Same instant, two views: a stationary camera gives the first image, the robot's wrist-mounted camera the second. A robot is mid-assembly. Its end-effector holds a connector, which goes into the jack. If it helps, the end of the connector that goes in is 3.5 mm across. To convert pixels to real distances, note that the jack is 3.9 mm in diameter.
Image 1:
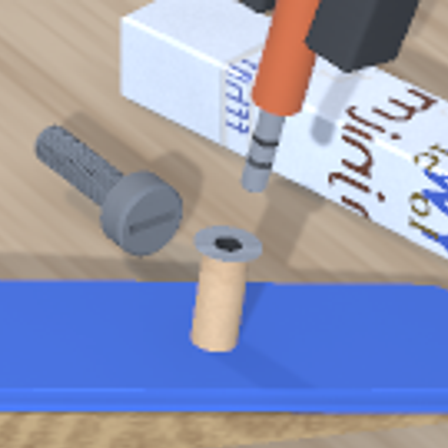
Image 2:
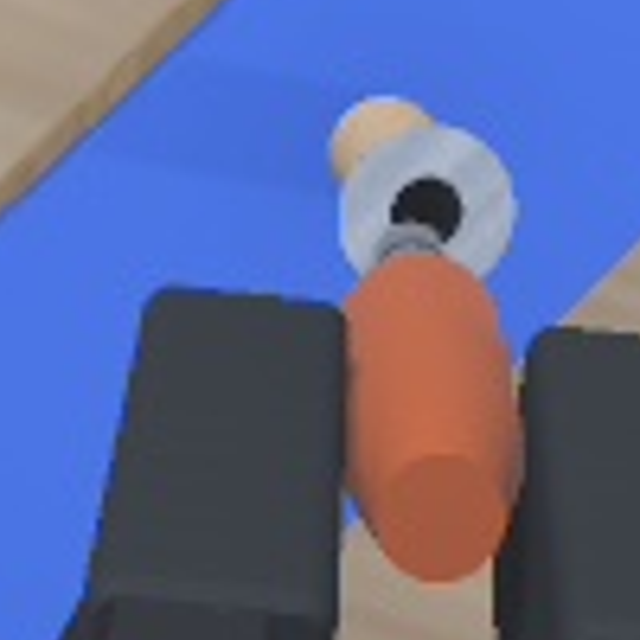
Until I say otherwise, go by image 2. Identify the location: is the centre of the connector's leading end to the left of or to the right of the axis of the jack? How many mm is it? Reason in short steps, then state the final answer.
Tip at (408, 255), jack at (426, 212)
Gap along the axis ≈ 10.0 mm
Pushed straight in, it lands at (378, 206)
Its miss has a component of 48.1 px to the left
Scale that way ≈ 18.93 px/mm
Offset = 48.1 / 18.93 = 2.5 mm
Answer: Left, 2.5 mm

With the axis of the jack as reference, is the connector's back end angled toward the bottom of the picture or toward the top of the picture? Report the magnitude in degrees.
Up, 1°

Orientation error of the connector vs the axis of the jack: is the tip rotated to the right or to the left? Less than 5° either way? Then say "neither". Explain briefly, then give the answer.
Tip at (408, 255)
30 mm back along its center line: (431, 442)
If it were straight, that would be at (534, 457)
The difference has a component of 102.2 px to the left
At about 26.19 px/mm, that's 102.2 / 26.19 = 3.9 mm
Its back end leans asin(3.9 / 30) = 7° that way, so its tip points to the right
Answer: Right

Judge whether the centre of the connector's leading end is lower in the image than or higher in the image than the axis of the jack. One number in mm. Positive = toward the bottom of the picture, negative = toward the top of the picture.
-0.5
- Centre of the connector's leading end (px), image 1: (252, 187)
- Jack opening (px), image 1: (228, 244)
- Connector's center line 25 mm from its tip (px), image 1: (296, 29)
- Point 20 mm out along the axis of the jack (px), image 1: (247, 112)
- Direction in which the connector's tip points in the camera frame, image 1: [-0.24, 0.71, 0.66]
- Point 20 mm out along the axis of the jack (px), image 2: (499, 318)
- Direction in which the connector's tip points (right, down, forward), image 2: [-0.09, -0.04, 0.99]
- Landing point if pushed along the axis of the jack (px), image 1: (242, 252)

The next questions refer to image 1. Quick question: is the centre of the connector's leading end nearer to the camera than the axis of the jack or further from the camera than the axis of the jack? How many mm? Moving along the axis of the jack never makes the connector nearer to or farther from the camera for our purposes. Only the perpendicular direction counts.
Nearer, 1.6 mm

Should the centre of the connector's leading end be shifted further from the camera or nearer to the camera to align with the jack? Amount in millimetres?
Further, 1.6 mm
